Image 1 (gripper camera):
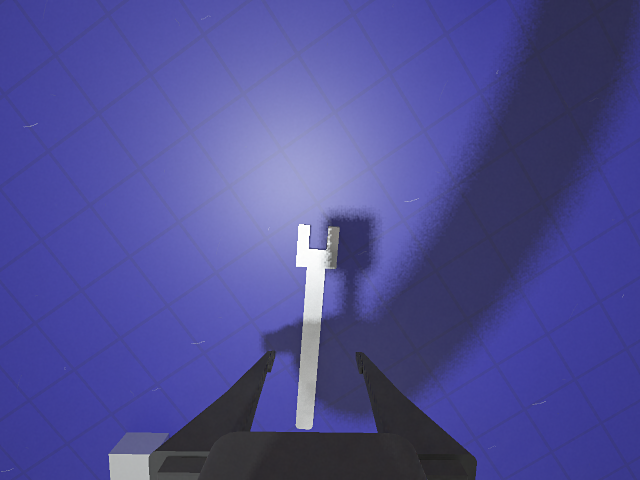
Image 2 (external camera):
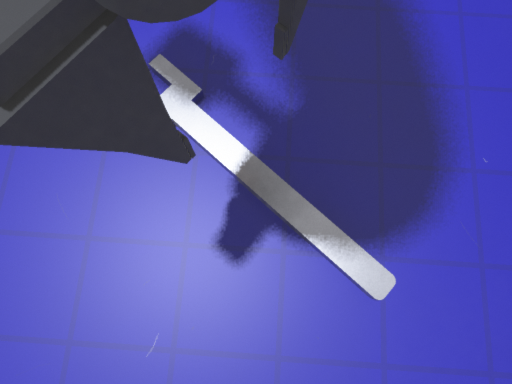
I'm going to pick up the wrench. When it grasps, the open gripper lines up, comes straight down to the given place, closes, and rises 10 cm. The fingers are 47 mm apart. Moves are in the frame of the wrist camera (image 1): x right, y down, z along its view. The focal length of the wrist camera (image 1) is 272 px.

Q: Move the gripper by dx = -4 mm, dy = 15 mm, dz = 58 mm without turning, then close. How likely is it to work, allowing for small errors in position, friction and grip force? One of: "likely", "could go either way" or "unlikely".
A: likely

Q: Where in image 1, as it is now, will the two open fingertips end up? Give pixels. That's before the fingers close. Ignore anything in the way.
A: [282, 342] and [341, 343]

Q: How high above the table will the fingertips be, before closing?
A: 5 mm

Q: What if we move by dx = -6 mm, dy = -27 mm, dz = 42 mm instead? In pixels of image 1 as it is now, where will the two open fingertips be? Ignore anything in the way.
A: [276, 293] and [340, 294]

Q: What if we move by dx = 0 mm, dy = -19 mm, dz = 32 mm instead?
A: [282, 307] and [349, 308]

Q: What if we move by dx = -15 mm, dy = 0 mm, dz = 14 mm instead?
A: [256, 344] and [329, 345]

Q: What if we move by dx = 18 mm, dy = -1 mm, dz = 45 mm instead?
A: [309, 328] and [371, 328]

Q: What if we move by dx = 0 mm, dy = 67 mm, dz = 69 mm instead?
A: [288, 399] and [344, 400]

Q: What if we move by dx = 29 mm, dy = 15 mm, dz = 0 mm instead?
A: [325, 379] and [405, 380]
